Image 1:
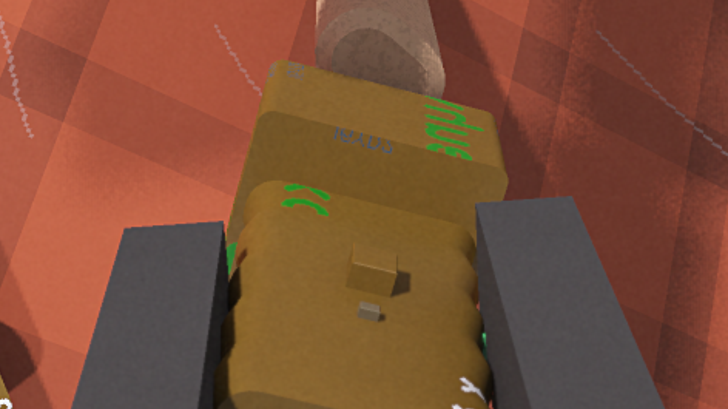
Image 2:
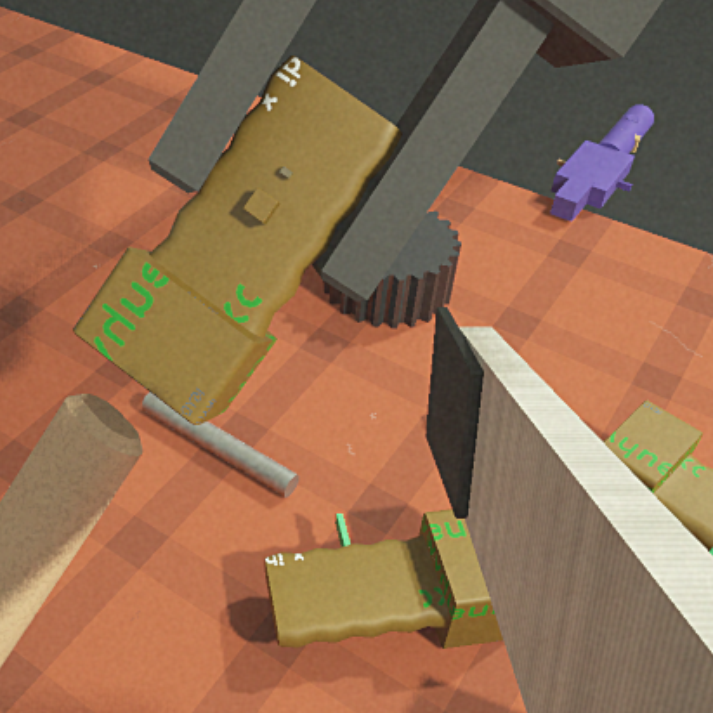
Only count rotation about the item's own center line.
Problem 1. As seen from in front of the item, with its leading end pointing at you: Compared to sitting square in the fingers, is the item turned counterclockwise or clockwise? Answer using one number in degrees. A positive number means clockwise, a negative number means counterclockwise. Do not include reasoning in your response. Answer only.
-18.3
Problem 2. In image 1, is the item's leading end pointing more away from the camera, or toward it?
away
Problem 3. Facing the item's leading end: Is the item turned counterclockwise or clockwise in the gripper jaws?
counterclockwise
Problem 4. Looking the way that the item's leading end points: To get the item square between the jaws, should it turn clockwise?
no
